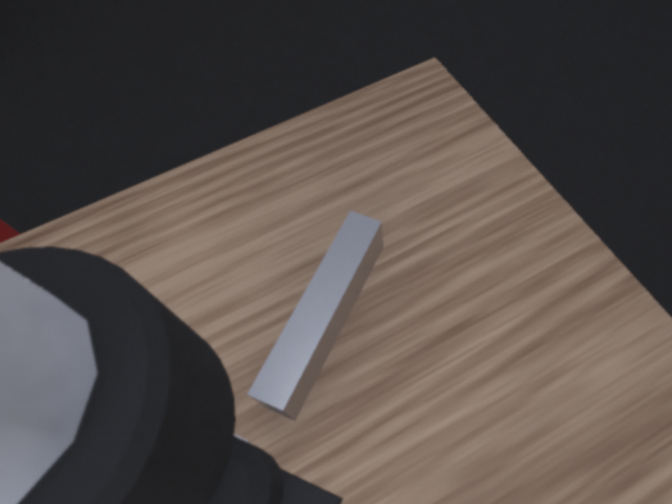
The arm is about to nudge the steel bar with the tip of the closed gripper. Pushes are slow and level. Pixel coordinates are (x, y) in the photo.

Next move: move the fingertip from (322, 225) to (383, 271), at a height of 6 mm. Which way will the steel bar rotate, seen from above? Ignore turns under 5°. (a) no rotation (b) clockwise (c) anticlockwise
b
